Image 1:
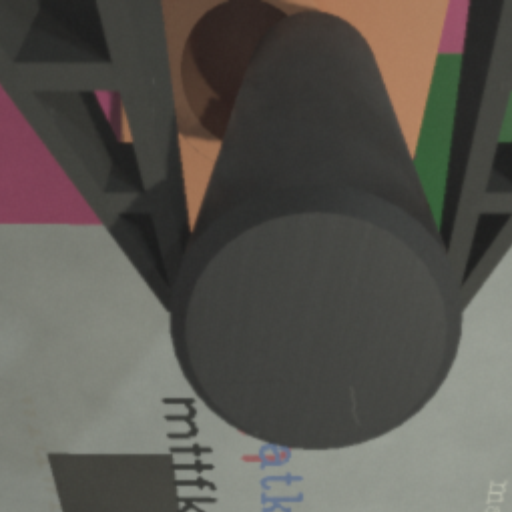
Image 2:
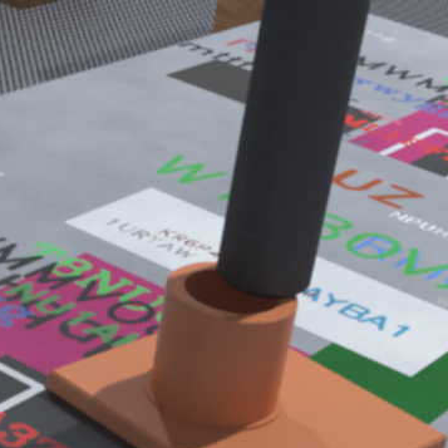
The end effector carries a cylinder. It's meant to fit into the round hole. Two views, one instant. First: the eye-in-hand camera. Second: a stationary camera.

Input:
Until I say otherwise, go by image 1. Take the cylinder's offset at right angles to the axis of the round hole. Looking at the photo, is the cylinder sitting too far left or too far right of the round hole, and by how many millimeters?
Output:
Too far right, 15.2 mm
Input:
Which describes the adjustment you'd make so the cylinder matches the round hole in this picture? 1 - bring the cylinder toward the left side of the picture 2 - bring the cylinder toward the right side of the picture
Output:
1
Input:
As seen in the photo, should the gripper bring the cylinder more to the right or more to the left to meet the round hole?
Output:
It should bring it more to the left.
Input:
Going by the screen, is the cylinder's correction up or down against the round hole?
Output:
The correction is up on the screen.
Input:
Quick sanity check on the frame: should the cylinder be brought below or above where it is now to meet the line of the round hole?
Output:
Above
